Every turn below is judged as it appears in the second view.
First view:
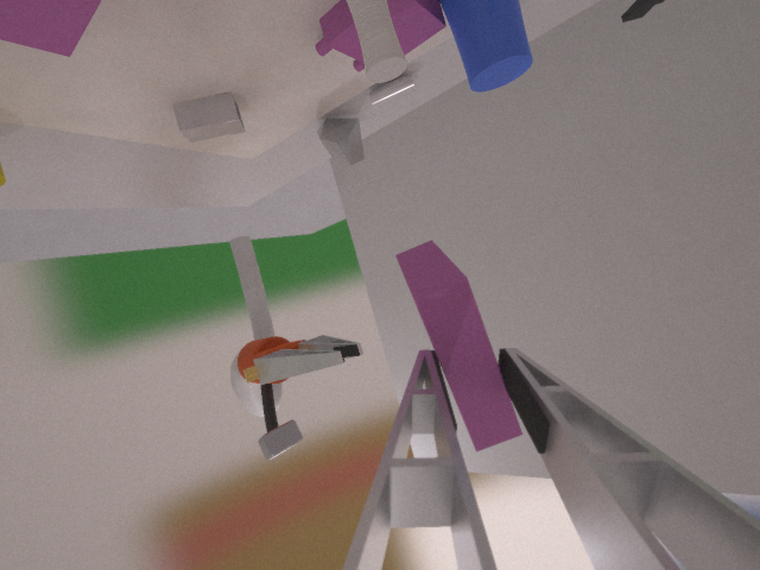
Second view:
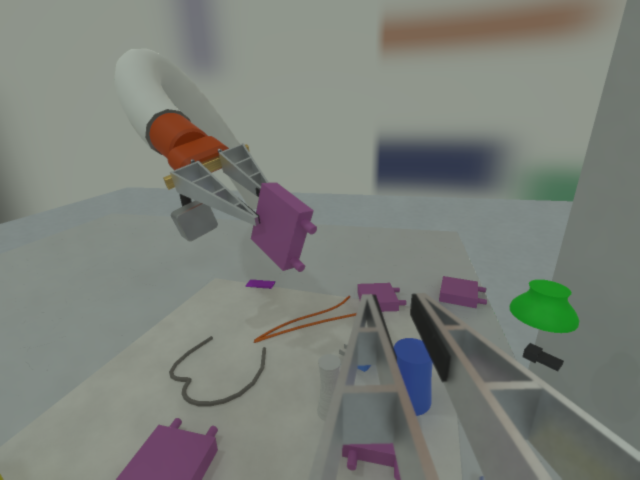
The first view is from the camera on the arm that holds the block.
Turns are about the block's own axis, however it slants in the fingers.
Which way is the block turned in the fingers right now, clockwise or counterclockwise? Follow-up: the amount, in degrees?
Clockwise, 21°
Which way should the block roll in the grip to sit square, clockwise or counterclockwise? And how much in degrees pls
Counterclockwise, 21°
